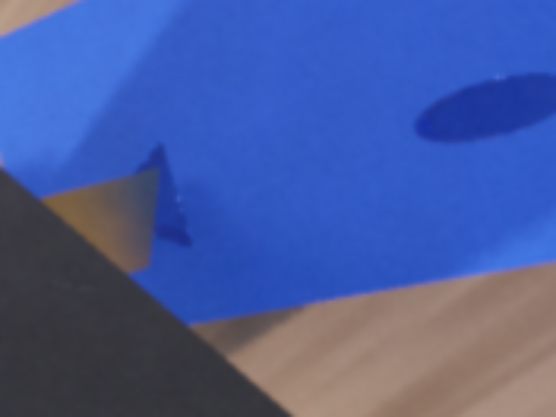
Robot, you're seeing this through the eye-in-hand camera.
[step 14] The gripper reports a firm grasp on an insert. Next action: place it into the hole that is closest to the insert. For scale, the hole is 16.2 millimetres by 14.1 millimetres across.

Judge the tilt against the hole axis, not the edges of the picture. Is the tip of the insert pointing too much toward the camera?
Yes

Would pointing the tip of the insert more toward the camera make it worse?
Yes

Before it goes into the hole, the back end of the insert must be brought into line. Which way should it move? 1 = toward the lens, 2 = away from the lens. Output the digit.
1

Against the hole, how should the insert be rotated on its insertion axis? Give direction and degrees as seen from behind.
Anticlockwise 31°

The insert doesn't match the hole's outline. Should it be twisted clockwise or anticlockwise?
anticlockwise

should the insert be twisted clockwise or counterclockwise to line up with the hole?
counterclockwise
